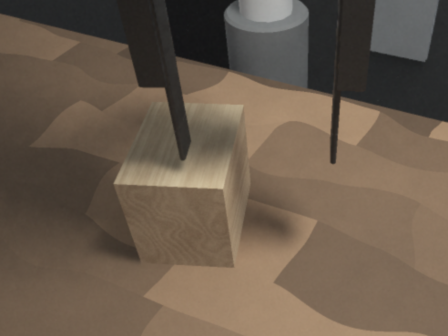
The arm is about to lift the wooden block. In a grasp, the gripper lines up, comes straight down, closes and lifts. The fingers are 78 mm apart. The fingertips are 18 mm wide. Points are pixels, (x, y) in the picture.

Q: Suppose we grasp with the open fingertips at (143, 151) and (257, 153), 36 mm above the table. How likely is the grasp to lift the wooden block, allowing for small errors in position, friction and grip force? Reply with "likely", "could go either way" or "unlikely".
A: likely
